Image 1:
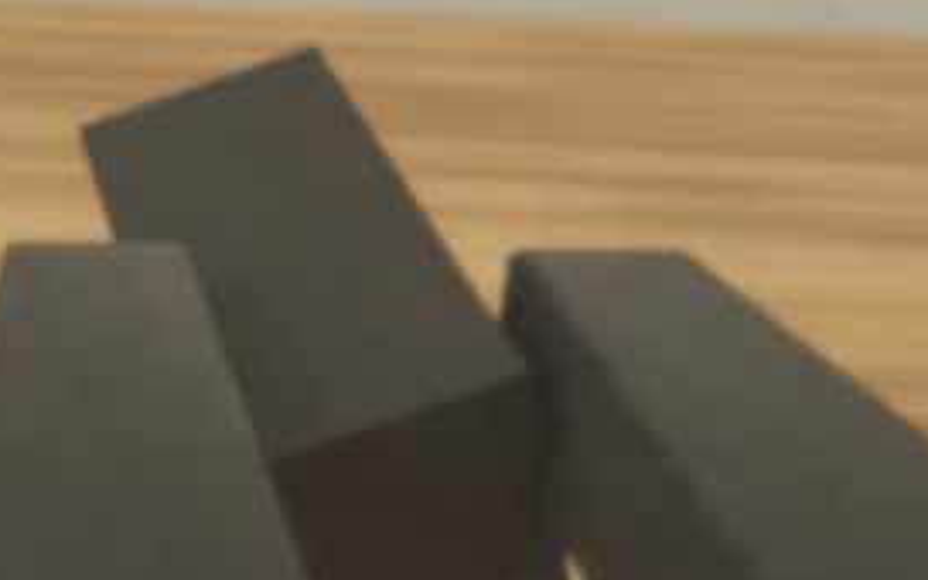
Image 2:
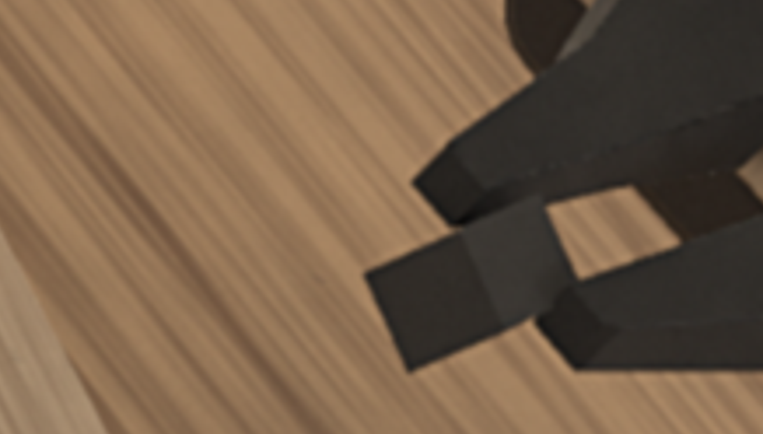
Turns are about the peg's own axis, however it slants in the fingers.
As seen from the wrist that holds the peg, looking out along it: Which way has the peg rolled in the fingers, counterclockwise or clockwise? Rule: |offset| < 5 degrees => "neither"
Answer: counterclockwise

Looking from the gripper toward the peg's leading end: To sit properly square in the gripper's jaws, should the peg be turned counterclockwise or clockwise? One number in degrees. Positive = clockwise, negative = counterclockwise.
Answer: 19

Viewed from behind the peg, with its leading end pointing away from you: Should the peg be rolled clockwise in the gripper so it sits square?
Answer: yes

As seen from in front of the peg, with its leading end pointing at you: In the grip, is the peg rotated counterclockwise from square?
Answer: no

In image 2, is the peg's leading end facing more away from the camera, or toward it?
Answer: toward
